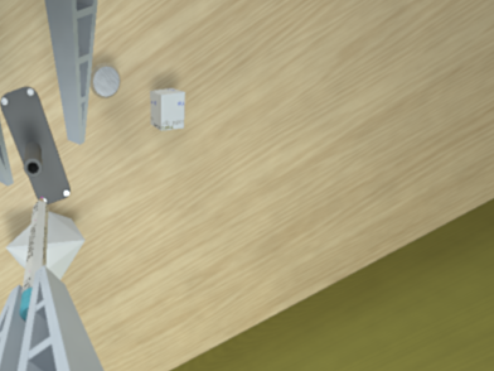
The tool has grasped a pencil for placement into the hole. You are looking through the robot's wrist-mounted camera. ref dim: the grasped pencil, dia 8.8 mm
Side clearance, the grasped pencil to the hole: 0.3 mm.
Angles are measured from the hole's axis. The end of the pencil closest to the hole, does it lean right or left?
It leans right.

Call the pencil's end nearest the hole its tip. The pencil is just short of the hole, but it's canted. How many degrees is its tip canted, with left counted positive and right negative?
-3°

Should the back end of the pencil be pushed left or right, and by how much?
Right, 3°

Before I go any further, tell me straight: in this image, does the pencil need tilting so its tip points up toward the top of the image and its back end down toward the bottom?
No

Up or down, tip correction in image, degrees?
Down 2°

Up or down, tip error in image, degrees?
Up 2°

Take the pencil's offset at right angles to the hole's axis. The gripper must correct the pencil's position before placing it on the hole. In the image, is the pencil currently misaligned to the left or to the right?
To the right

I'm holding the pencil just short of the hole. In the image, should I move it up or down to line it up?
down

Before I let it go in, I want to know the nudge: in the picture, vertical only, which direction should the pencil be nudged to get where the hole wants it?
Down
